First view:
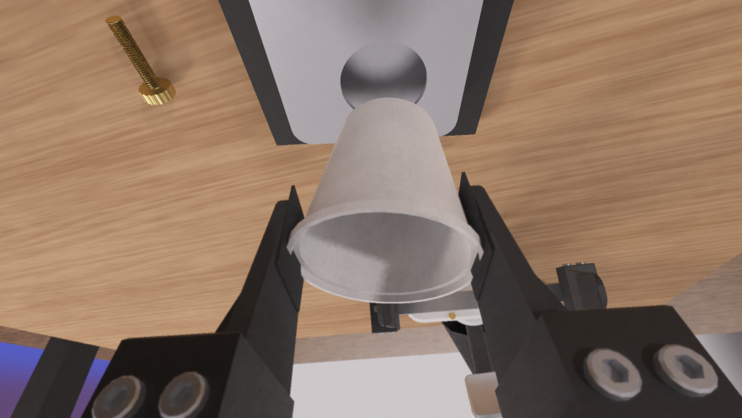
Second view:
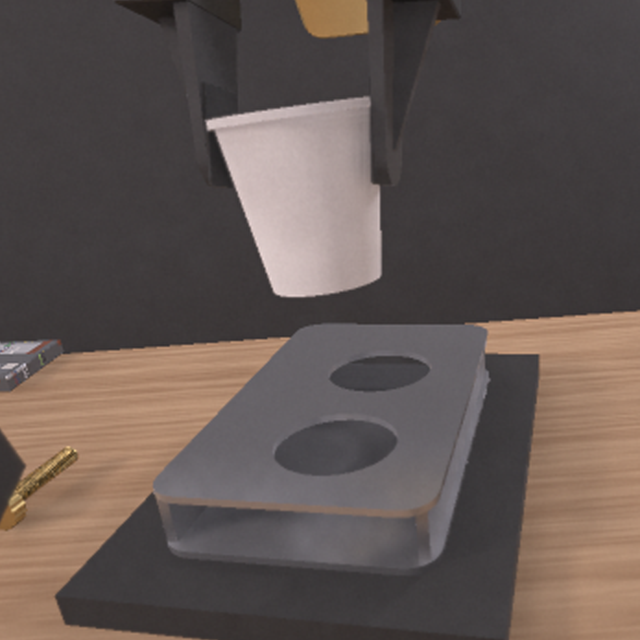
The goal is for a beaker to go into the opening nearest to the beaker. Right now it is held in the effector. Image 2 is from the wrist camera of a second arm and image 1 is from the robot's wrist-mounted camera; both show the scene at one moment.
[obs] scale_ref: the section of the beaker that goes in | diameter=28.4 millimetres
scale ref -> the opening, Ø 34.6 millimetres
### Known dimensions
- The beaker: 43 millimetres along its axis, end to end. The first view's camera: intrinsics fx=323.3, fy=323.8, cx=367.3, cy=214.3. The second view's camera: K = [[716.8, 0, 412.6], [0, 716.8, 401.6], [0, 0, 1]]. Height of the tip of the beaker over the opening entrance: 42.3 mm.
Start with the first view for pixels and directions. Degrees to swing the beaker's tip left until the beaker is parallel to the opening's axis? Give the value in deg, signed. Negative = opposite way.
+4

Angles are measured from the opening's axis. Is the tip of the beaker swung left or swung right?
It's swung right.

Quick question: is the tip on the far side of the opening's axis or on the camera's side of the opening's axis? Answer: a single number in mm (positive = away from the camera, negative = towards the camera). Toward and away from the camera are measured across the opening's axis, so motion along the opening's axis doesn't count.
-11

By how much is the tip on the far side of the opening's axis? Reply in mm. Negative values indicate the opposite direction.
-11

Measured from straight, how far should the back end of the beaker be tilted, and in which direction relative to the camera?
3°, away from the camera

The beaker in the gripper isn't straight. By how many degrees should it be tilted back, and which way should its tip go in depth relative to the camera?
3°, tip toward the camera

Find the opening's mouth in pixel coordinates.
(383, 84)

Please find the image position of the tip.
(388, 139)

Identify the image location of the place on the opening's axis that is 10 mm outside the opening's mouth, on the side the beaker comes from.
(384, 100)

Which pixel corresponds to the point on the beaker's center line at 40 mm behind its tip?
(383, 256)

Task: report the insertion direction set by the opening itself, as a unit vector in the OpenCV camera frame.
[-0.02, -0.83, 0.55]

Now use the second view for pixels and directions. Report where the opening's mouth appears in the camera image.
(335, 442)

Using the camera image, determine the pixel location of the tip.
(327, 282)

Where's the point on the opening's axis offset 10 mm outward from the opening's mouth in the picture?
(331, 410)

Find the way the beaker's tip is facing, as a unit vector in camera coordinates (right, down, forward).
[0.13, 0.92, 0.37]

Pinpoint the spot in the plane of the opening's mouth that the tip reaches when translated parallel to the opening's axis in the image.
(345, 424)

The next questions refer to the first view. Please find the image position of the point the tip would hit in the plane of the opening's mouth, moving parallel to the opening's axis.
(382, 58)
